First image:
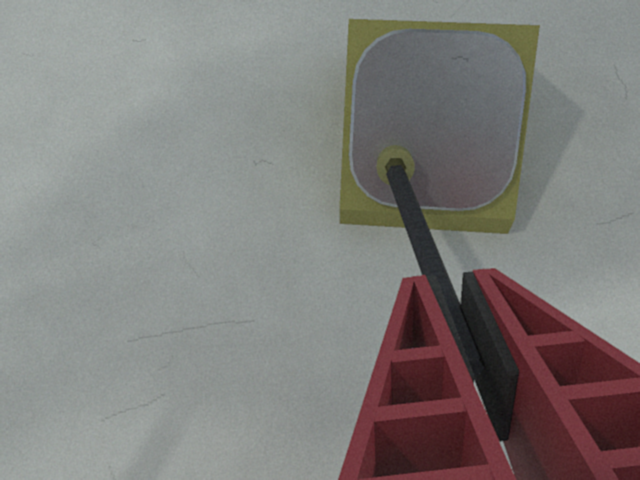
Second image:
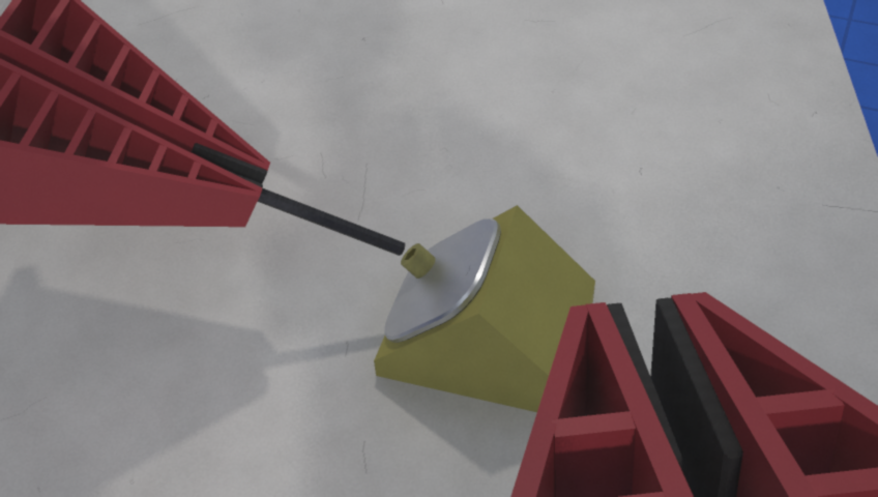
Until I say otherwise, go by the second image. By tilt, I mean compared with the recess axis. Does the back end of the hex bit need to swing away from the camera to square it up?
No
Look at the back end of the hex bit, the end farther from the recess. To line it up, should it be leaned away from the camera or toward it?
Toward it
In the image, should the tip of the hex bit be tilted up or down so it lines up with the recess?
down
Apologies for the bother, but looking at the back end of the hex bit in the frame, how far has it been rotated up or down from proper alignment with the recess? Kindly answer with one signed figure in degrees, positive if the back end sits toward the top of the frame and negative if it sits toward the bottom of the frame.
-20.0°
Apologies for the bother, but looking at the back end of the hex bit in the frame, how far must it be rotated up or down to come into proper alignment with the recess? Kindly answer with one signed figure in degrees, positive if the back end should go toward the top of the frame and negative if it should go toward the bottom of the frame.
+20.0°
